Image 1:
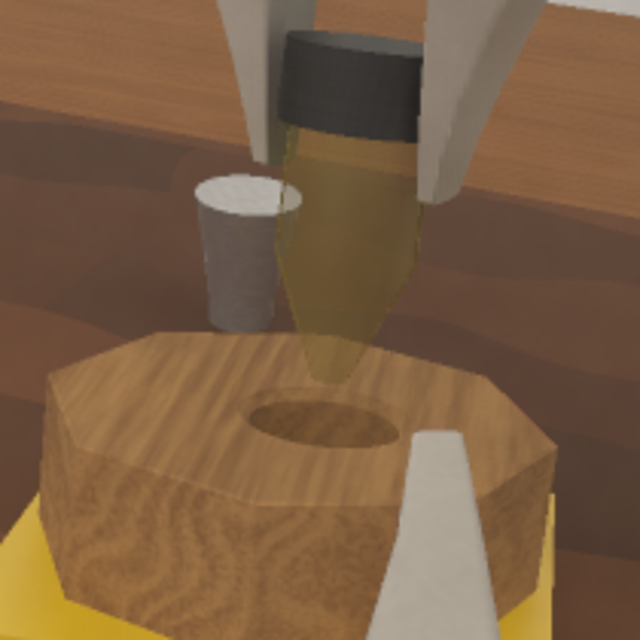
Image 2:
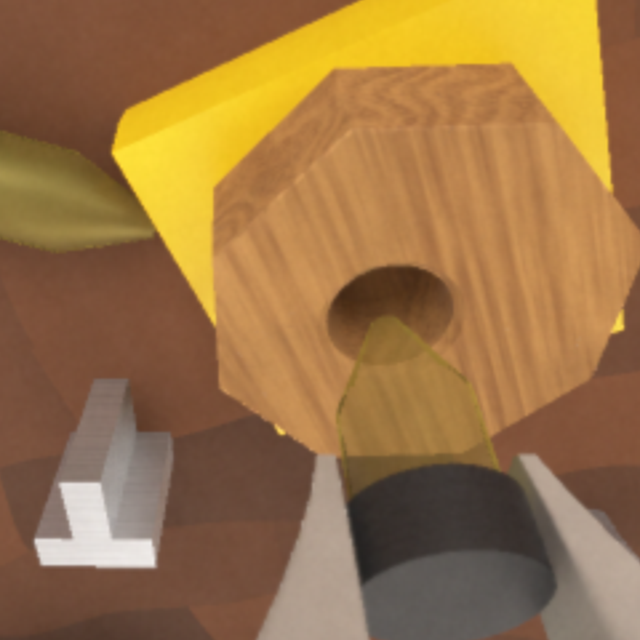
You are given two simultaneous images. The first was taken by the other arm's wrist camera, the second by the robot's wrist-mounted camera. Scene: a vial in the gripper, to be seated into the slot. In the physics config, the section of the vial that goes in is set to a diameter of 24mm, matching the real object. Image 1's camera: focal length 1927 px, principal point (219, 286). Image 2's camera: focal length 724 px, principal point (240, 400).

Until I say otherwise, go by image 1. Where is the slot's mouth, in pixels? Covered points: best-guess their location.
(324, 416)

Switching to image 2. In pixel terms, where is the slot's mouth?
(390, 324)

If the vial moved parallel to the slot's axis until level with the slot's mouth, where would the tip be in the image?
(377, 298)

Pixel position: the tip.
(385, 327)

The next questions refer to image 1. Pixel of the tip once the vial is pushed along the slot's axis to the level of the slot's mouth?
(323, 431)

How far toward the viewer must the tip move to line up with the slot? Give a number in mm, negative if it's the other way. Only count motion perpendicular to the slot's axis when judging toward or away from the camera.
-8

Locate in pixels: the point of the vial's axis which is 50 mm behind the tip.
(367, 89)

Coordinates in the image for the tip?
(328, 379)

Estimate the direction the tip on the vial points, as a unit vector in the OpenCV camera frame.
[-0.11, 0.97, 0.23]

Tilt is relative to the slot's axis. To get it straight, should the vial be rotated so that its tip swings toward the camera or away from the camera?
Away from the camera

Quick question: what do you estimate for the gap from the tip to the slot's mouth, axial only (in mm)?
10 mm

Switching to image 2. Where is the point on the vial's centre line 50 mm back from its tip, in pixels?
(439, 555)

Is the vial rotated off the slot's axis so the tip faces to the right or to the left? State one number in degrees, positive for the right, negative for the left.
1
